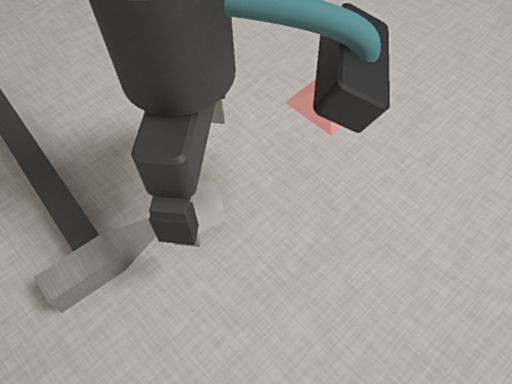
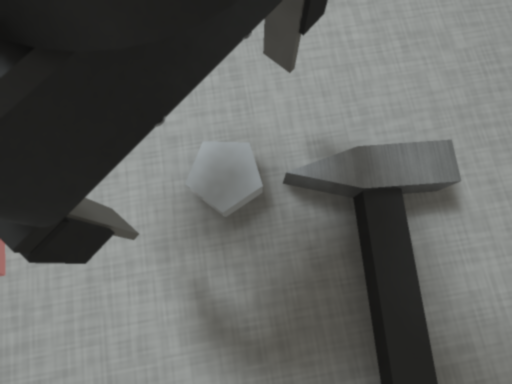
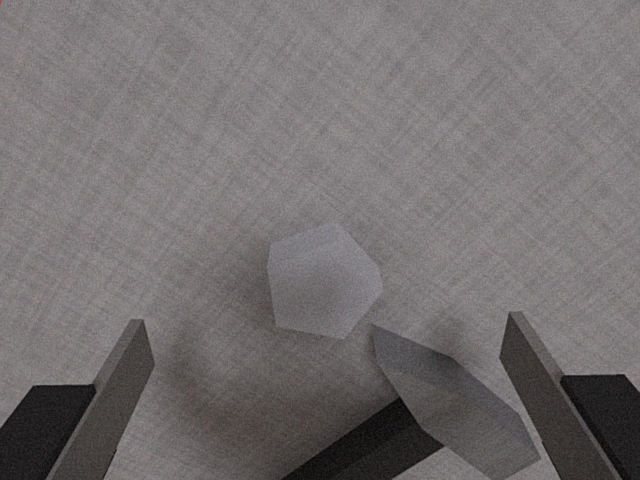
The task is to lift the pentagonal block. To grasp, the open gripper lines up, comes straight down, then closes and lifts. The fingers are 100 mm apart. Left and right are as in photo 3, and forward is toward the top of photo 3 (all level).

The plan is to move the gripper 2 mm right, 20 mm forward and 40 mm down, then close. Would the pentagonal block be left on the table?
Yes

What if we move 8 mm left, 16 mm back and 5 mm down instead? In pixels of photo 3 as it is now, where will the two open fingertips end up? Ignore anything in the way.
(139, 371) and (461, 365)

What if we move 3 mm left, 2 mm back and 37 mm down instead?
(176, 277) and (453, 271)

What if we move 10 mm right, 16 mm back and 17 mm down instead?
(204, 344) and (504, 338)

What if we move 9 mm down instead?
(160, 320) and (491, 313)

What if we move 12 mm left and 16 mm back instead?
(119, 381) and (452, 374)
